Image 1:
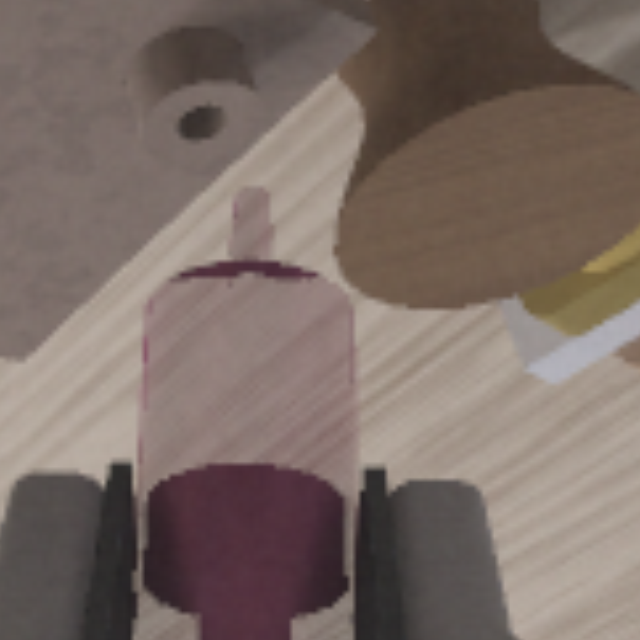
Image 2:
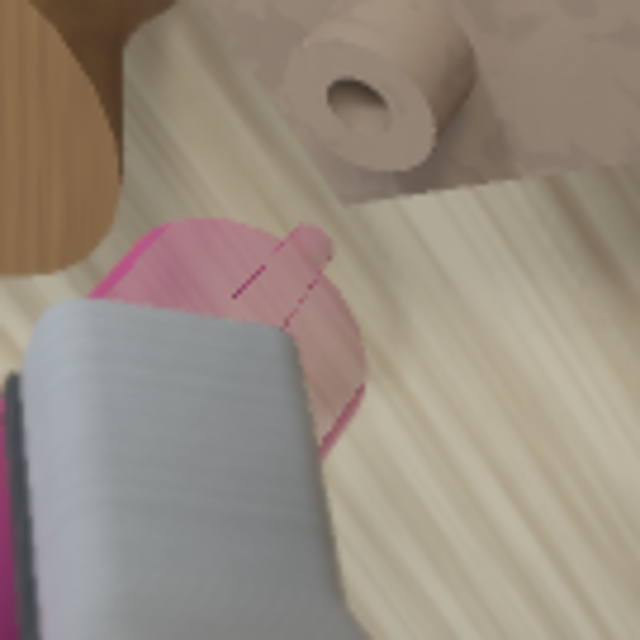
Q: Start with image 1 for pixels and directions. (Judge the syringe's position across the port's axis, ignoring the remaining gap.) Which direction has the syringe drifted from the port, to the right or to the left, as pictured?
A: It has drifted to the right.

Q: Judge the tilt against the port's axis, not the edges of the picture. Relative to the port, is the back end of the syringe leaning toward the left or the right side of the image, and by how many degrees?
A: Toward the left side, 15 degrees

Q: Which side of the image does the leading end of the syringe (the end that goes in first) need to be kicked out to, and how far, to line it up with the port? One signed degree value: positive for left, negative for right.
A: 15°

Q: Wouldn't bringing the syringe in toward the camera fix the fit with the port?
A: No

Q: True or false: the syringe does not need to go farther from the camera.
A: False

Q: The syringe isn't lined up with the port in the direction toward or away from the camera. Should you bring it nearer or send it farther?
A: Farther
